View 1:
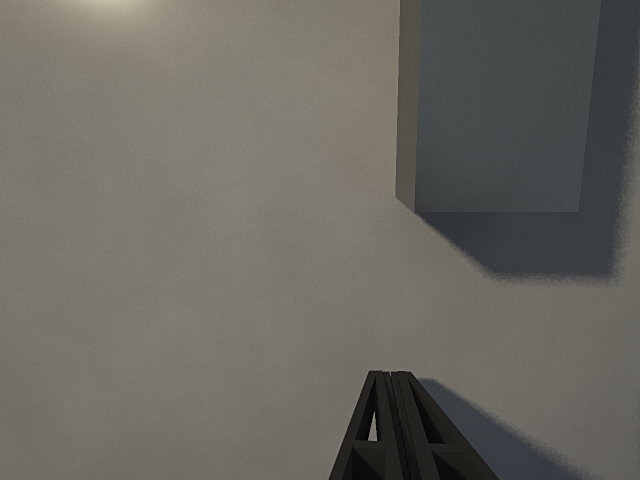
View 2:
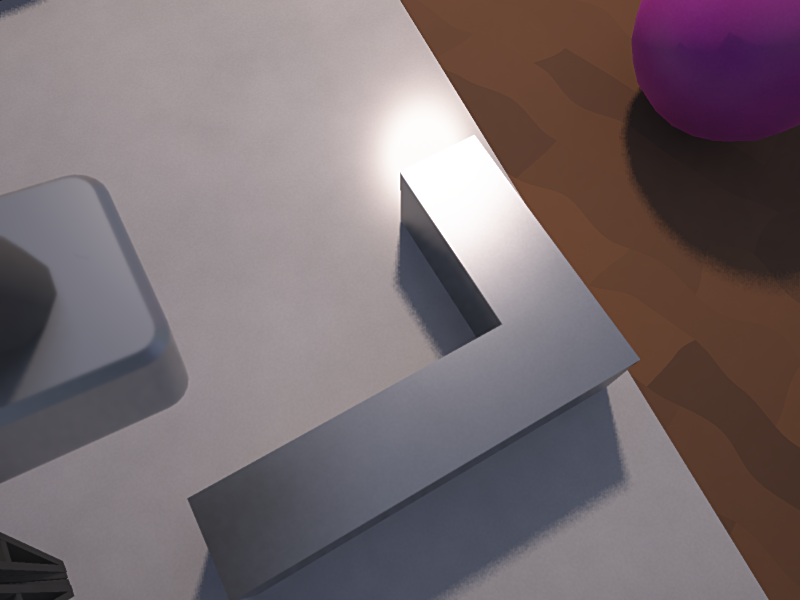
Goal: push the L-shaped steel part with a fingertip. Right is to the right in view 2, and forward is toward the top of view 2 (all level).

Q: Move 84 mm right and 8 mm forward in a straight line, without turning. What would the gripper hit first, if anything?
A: The L-shaped steel part
